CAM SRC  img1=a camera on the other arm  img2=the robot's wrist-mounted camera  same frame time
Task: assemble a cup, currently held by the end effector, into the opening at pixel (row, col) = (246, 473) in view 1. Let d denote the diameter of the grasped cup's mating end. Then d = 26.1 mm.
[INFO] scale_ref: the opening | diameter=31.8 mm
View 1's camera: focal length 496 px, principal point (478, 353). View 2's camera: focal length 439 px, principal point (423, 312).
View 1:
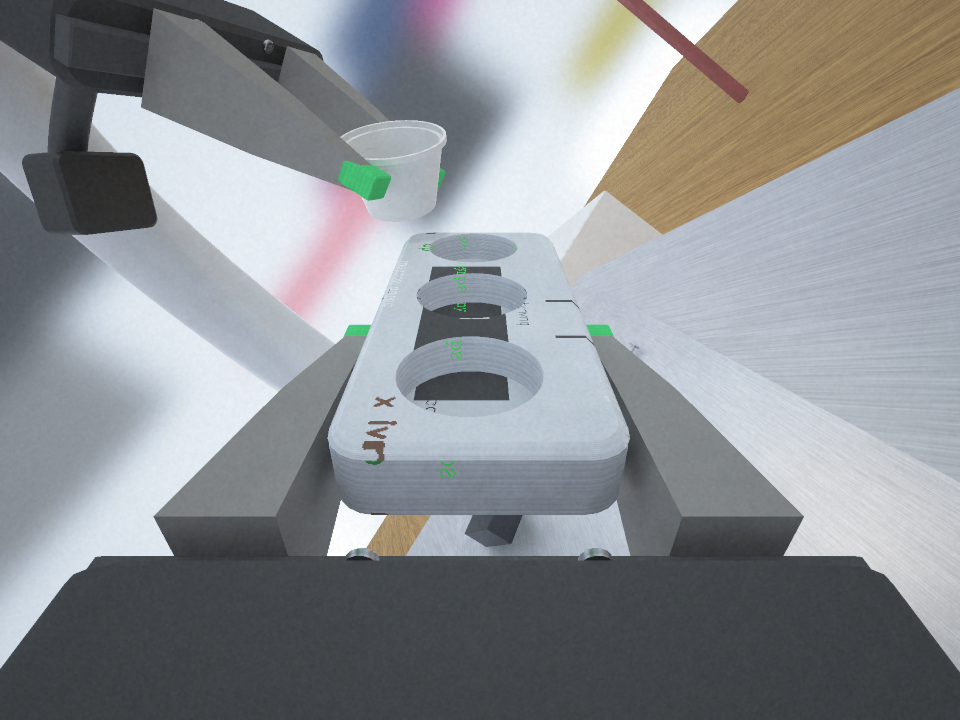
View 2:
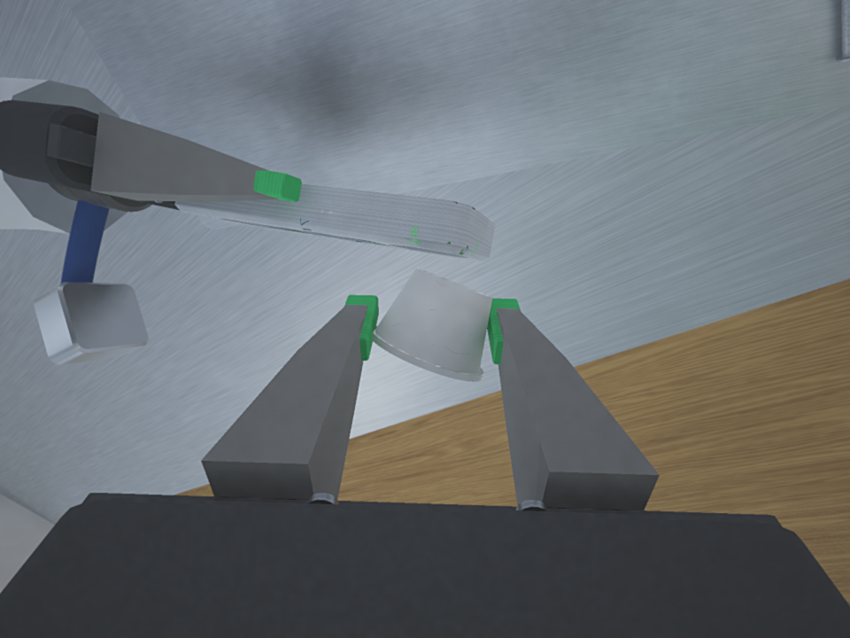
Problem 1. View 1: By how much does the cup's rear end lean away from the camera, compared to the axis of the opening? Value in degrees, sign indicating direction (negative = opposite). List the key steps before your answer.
If it were straight, the cup would be seen about 76° from end-on
It's seen about 65° from end-on
Its rear end leans 76 - 65 = 11° closer to the camera, so its leading end points farther from the camera
So: -11

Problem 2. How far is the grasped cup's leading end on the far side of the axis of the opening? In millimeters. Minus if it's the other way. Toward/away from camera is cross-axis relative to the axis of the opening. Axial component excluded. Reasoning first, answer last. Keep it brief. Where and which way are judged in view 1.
View 1: leading end at (402, 205), opening at (473, 246)
View 2: leading end at (454, 282), opening at (428, 251)
Let g be the gap along the axis, d the offset away from view 1's camera, and s the offset to the right in view 1
s ≈ -25.7 mm
In view 1 it looks 15.6 mm out along the axis: 0.95 g + 0.32 d + 0.02 s = 15.6
In view 2 it looks 9.6 mm across the axis (right is positive): 0.91 d + 0.42 s = 9.6
Solving: g = 9.4 mm, d = 22.4 mm
So: 22.4

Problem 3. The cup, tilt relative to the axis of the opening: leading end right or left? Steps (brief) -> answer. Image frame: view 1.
Leading end at (402, 205)
20 mm back along its center line: (393, 153)
If it were straight, that would be at (397, 150)
The difference has a component of 4.1 px left
At about 2.79 px/mm, that's 4.1 / 2.79 = 1.5 mm
Its rear end leans asin(1.5 / 20) = 4° that way, so its leading end points right
So: Right
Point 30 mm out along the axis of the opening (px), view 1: (472, 158)
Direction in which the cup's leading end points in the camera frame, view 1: [0.06, 0.74, 0.67]
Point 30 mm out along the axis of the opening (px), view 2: (416, 326)
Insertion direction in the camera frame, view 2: [0.16, -0.98, -0.10]
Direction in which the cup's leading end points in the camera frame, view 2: [0.36, -0.92, -0.11]
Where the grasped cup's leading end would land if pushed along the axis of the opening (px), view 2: (459, 252)
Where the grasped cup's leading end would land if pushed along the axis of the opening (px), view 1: (404, 230)
